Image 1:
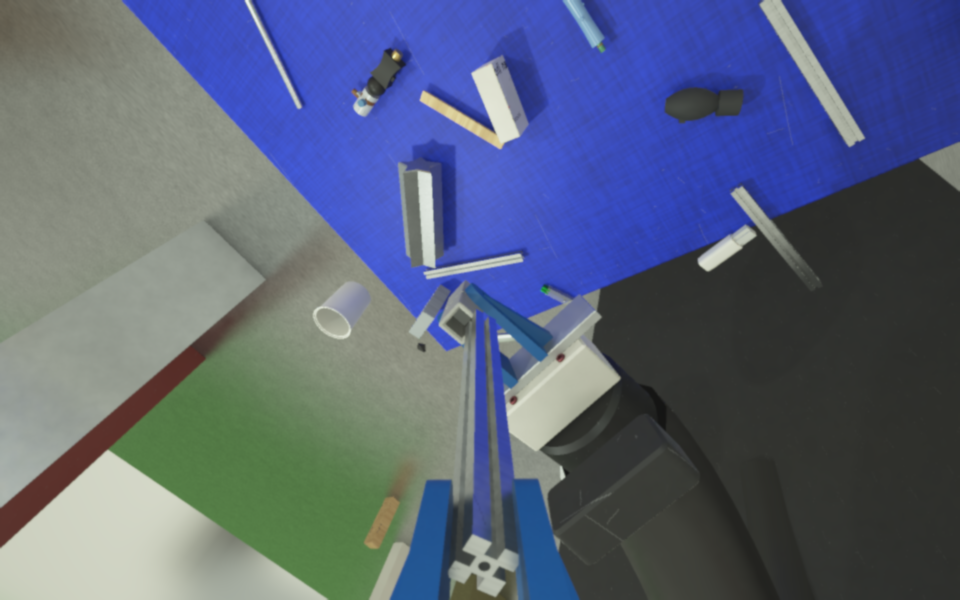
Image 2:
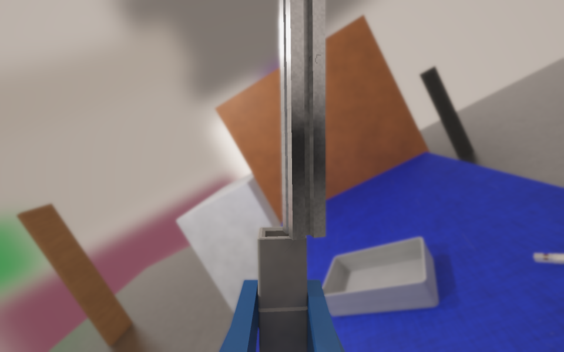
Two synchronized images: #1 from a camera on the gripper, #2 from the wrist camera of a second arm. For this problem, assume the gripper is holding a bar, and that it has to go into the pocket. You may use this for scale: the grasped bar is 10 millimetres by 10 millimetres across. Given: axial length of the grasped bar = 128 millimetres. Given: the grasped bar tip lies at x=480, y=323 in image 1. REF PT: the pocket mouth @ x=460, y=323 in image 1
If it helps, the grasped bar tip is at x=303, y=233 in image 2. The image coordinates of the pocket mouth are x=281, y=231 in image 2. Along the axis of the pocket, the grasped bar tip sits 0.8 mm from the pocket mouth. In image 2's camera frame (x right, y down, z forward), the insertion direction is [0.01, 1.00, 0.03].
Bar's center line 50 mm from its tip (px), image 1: x=481, y=371
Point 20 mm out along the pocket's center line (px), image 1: x=457, y=338
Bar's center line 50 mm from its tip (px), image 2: x=301, y=62
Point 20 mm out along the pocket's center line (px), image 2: x=280, y=169
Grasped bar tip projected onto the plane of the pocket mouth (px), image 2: x=303, y=236
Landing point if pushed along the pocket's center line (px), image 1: x=480, y=322
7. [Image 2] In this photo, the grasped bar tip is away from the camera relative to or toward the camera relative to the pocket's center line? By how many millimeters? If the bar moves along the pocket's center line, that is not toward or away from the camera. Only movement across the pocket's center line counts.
Toward, 5.8 mm
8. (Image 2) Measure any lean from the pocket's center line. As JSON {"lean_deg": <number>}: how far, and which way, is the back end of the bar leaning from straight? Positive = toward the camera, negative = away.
{"lean_deg": 2}
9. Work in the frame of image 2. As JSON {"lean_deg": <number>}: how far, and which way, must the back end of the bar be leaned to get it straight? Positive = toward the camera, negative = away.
{"lean_deg": -2}
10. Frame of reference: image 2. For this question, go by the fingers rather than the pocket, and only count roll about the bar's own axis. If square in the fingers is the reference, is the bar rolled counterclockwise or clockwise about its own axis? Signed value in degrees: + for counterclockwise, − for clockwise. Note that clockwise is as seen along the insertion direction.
-29
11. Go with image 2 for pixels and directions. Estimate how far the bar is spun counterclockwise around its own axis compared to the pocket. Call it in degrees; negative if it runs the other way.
13
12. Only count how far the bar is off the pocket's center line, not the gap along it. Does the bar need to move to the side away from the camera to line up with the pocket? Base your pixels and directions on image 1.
Yes
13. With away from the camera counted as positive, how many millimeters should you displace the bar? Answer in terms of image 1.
1.9 mm
